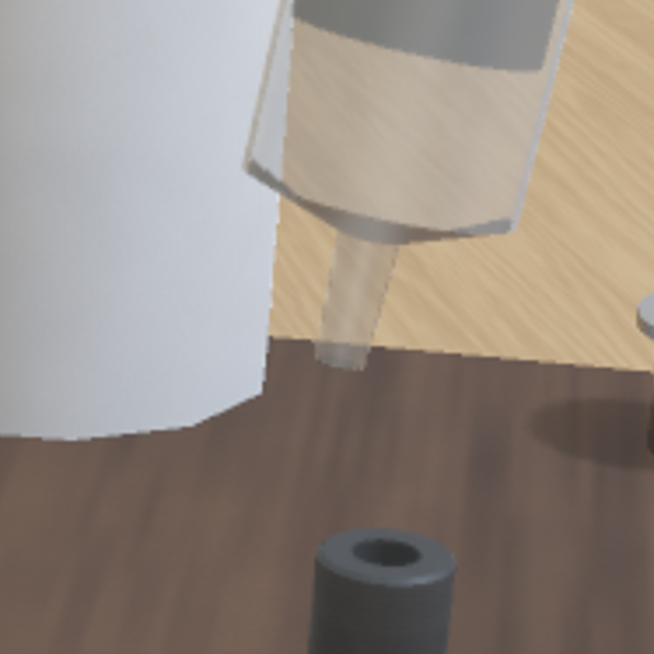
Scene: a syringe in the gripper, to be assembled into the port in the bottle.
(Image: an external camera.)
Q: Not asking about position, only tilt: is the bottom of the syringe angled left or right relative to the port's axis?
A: Left
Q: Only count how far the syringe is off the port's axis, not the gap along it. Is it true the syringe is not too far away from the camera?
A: Yes
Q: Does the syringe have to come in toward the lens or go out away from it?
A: out
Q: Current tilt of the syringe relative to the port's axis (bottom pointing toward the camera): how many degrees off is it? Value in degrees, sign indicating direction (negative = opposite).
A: 8
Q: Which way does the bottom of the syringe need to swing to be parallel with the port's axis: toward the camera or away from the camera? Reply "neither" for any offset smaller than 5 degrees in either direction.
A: Away
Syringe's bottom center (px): [339, 362]
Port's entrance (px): [386, 552]
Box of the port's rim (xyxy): [351, 539, 421, 566]
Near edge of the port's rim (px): [385, 566]
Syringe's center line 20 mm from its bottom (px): [404, 90]
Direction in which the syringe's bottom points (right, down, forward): [-0.20, 0.93, 0.30]
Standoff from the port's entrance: 16.5 mm
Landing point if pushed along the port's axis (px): [320, 572]
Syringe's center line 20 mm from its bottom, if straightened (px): [363, 92]
